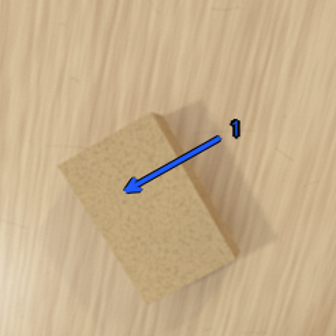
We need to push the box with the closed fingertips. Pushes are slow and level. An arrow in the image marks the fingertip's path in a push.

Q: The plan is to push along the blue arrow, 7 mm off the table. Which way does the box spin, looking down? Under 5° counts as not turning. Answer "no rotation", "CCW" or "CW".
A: CCW

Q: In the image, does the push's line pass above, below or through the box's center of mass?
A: Above it

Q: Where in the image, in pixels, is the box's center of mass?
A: [155, 211]

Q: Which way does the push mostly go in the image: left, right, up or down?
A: left
